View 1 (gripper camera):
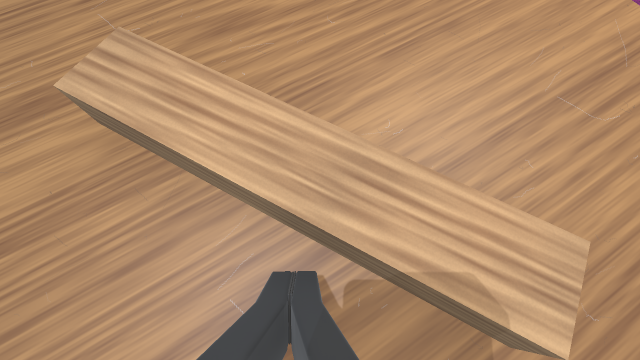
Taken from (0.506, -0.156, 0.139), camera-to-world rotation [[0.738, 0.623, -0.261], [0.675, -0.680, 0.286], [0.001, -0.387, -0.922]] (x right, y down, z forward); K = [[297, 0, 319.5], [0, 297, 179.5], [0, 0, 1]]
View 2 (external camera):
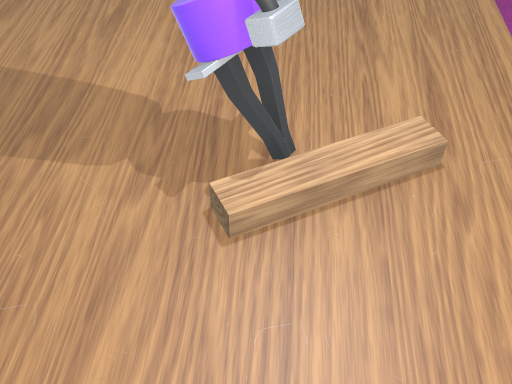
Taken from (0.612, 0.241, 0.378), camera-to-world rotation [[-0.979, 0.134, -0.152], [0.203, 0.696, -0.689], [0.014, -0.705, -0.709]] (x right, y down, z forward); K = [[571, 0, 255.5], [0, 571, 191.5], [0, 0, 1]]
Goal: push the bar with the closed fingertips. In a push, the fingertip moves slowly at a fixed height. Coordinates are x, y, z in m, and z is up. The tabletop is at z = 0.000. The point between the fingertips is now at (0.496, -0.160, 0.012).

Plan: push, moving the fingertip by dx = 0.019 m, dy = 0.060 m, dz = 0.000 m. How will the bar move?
It slides, and turns counterclockwise by about 20° (seen from above).

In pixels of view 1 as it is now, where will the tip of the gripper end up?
(420, 216)
